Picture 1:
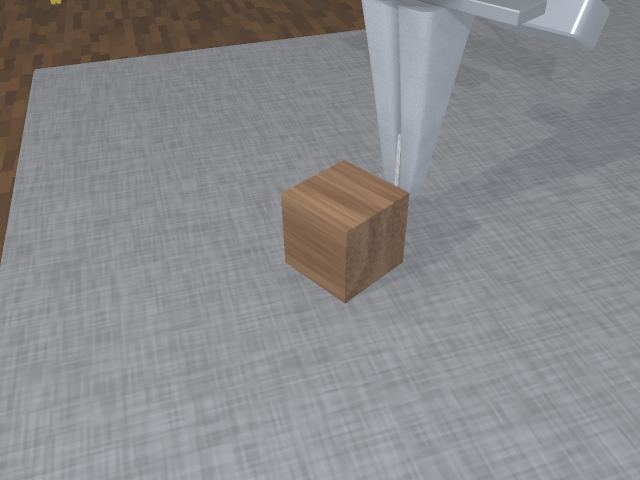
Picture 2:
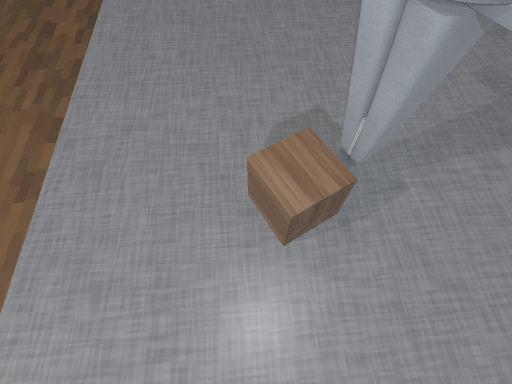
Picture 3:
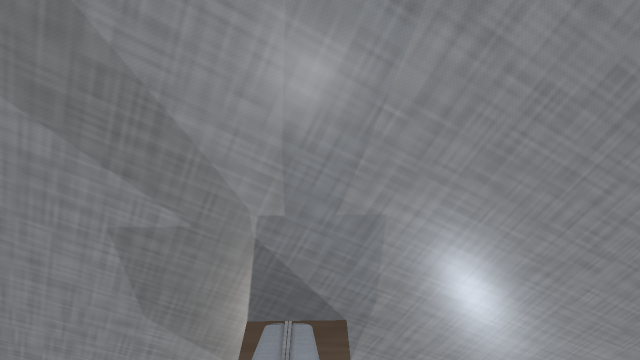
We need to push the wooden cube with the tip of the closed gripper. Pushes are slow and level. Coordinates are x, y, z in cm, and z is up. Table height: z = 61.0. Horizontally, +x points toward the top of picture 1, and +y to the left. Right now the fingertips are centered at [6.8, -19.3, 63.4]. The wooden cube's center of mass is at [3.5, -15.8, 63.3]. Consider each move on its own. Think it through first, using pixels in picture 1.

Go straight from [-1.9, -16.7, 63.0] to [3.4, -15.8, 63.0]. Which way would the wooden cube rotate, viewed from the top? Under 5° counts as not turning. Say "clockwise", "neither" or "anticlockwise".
Center of mass: [344, 229]
Path: [367, 304] to [342, 233]
Looking along the push, its line passes 0.1 cm left of the center of mass.
The fingertip meets that side 34° from head-on, so it slides along it, and the force ends up left of the center of mass.
That turns it clockwise.
Answer: clockwise

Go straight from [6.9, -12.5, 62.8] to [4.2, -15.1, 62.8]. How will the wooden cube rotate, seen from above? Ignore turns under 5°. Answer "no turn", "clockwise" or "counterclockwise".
Center of mass: [344, 229]
Path: [284, 200] to [330, 227]
The line of the push goes through the center of mass.
That leaves almost no lever to turn it.
Answer: no turn

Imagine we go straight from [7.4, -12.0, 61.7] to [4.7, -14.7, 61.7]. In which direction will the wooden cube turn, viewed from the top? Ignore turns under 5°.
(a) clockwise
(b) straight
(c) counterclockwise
Center of mass: [344, 229]
Path: [276, 210] to [321, 238]
The line of the push goes through the center of mass.
That leaves almost no lever to turn it.
Answer: b

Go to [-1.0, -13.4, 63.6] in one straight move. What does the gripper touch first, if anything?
Path of the gripper's tip: [403, 191] to [294, 283]
Height above the table: 2.4 cm to 2.6 cm
After 1.8 cm, a finger hits the wooden cube at [387, 182].
Answer: The wooden cube

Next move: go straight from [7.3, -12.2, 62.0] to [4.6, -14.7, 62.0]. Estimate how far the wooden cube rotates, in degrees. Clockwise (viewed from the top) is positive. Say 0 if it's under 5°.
Center of mass: [344, 229]
Path: [279, 207] to [323, 235]
The line of the push goes through the center of mass.
That leaves almost no lever to turn it.
Answer: 0

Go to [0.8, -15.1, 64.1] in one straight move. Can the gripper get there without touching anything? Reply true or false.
Path of the gripper's tip: [403, 191] to [330, 248]
Height above the table: 2.4 cm to 3.1 cm
After 1.8 cm, a finger hits the wooden cube at [383, 180].
Answer: false
